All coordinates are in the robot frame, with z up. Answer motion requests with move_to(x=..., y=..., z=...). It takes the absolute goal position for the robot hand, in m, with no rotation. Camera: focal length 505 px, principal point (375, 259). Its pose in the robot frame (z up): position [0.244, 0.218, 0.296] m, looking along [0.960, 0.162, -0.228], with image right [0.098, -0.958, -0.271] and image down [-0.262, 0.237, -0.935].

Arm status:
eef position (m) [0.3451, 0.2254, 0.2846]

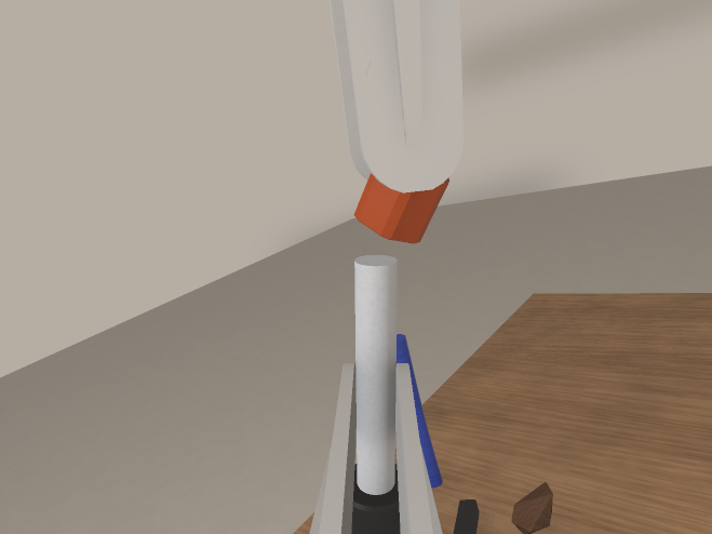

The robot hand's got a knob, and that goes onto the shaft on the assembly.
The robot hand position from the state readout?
[0.3451, 0.2254, 0.2846]
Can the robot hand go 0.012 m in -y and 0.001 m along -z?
move_to(x=0.3451, y=0.2134, z=0.2836)
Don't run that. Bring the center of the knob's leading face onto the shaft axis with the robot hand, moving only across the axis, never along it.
move_to(x=0.3289, y=0.2262, z=0.2848)
